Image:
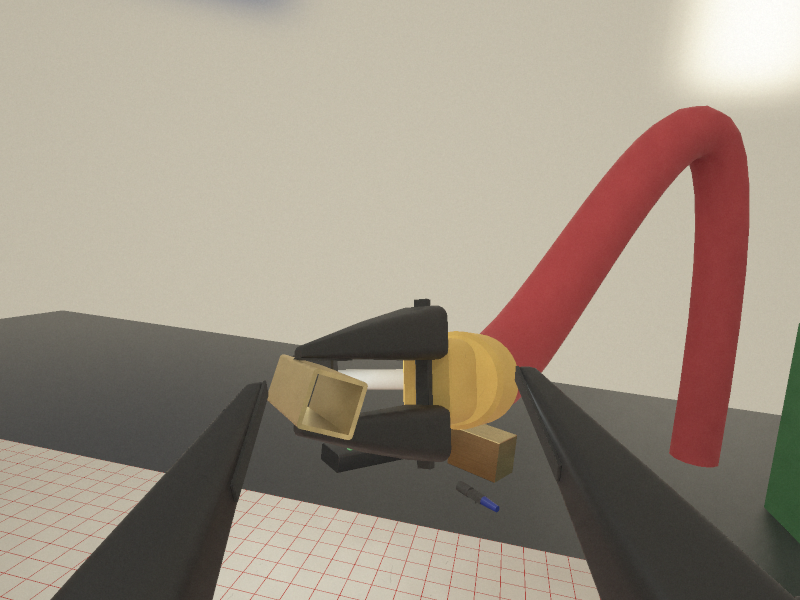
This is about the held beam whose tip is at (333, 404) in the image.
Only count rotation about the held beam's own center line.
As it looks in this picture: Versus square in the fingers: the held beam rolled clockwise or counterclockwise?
Clockwise
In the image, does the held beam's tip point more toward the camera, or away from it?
Toward
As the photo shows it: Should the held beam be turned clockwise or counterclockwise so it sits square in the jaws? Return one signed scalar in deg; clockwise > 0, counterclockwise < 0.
-16
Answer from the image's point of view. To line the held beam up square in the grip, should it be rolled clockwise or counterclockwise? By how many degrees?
Counterclockwise, 16°
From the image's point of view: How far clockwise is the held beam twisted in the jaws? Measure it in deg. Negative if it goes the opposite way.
16
